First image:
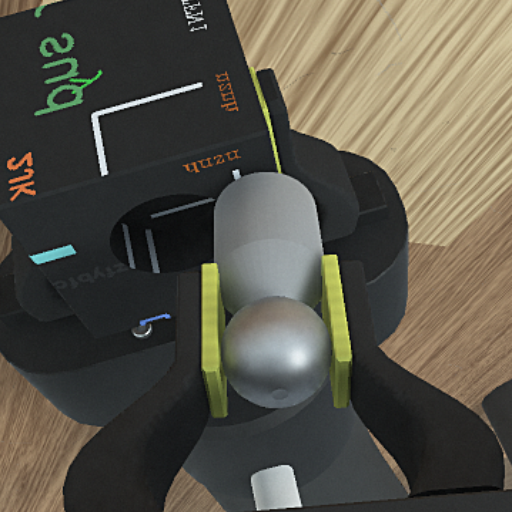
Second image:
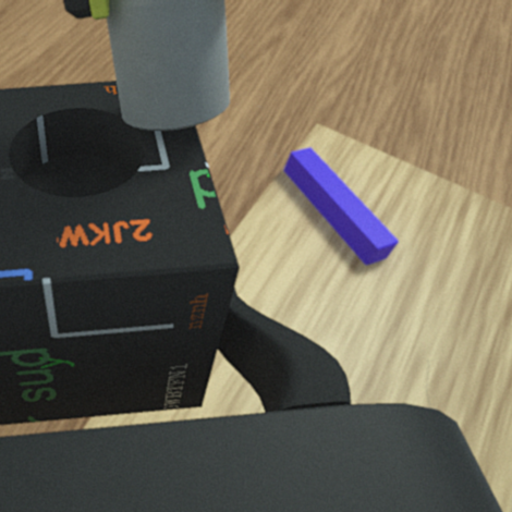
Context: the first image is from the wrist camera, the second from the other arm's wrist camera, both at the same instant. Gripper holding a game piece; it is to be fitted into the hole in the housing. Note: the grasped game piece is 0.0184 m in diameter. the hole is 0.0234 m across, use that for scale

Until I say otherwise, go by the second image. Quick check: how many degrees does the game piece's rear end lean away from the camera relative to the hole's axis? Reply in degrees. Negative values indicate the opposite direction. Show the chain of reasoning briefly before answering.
If it were straight, the game piece would be seen about 54° from end-on
It's seen about 70° from end-on
Its rear end leans 70 - 54 = 16° farther from the camera, so its leading end points closer to the camera
Answer: 16

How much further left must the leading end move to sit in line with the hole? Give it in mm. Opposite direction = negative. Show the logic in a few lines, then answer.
Leading end at (175, 110), hole at (77, 149)
Gap along the axis ≈ 3.7 mm
Pushed straight in, it lands at (173, 127)
Its miss has a component of 96.1 px right
Scale that way ≈ 5.75 px/mm
Offset = 96.1 / 5.75 = 16.7 mm
Answer: 16.7

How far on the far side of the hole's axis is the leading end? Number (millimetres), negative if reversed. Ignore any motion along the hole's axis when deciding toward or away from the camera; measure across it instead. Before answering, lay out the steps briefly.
The second image: leading end at (175, 110), hole at (77, 149)
The first image: leading end at (265, 213), hole at (173, 236)
Let g be the gap along the axis, d the offset away from the second image's camera, and s the offset to the right in the second image
s ≈ 16.7 mm
In the second image it looks 5.6 mm out along the axis: 0.77 g + 0.63 d - 0.07 s = 5.6
In the first image it looks -0.7 mm out along the axis: 0.8 g - 0.6 d = -0.7
Solving: g = 3.7 mm, d = 6.2 mm
Answer: 6.2

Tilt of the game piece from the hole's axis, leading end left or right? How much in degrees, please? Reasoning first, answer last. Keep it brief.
Leading end at (175, 110)
10 mm back along its center line: (169, 50)
If it were straight, that would be at (180, 56)
The difference has a component of 10.7 px left
At about 6.29 px/mm, that's 10.7 / 6.29 = 1.7 mm
Its rear end leans asin(1.7 / 10) = 10° that way, so its leading end points right
Answer: right, 10°
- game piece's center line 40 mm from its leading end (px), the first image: (278, 381)
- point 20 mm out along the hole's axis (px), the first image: (194, 326)
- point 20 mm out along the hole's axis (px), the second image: (70, 40)
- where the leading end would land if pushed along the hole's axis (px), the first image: (260, 197)

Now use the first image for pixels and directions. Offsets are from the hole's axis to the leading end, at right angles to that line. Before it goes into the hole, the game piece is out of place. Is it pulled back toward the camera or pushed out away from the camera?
Pulled back

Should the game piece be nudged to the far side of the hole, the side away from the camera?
Yes
